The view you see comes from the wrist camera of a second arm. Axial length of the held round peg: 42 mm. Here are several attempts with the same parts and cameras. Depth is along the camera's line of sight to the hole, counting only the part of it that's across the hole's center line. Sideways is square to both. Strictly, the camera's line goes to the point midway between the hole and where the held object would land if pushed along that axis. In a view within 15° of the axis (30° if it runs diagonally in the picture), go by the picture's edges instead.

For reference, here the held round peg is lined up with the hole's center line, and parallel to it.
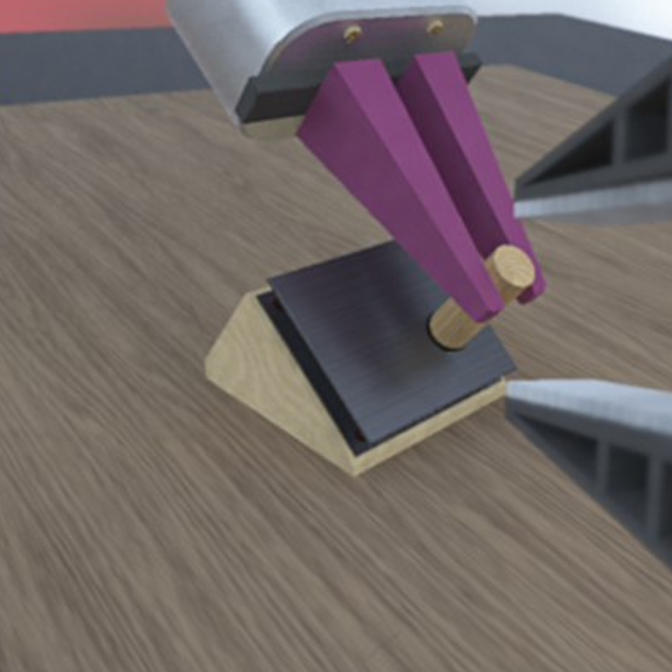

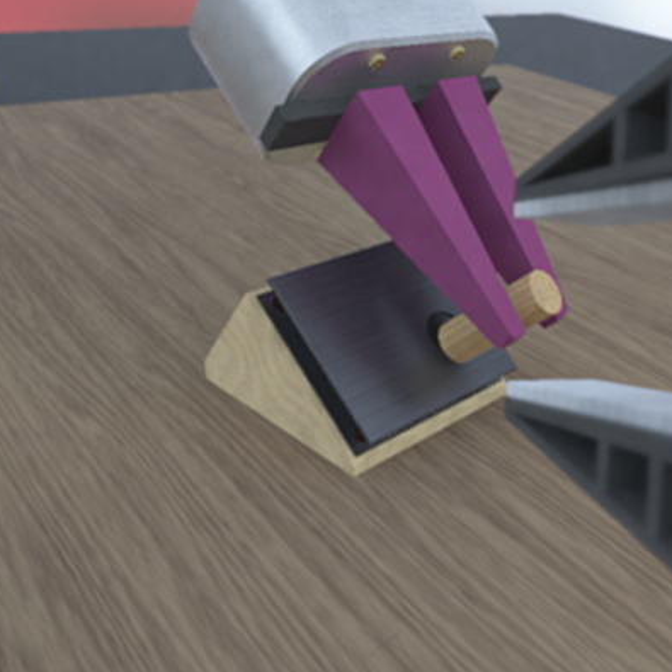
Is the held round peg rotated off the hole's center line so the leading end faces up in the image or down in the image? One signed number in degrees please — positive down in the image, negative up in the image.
-10.7

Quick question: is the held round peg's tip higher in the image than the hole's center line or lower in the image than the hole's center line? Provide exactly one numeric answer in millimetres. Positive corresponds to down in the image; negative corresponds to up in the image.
4.7

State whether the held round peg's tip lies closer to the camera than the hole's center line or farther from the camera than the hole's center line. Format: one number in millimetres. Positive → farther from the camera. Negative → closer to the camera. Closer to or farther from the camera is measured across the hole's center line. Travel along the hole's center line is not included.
-3.8

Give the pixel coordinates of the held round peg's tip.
(455, 342)

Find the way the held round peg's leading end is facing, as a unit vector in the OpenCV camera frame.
[-0.72, 0.36, 0.60]

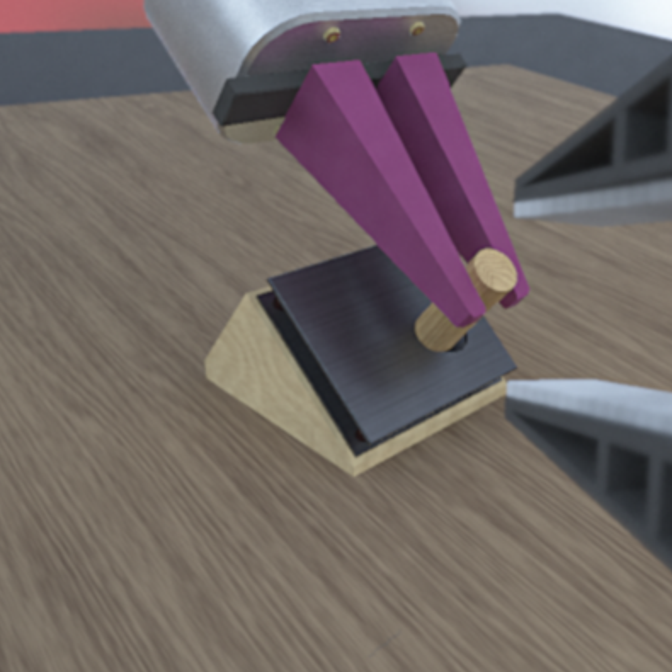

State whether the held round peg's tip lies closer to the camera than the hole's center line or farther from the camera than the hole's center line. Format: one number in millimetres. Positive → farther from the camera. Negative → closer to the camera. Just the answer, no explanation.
-4.4

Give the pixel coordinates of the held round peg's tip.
(435, 332)

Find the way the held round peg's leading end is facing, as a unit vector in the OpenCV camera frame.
[-0.52, 0.42, 0.75]
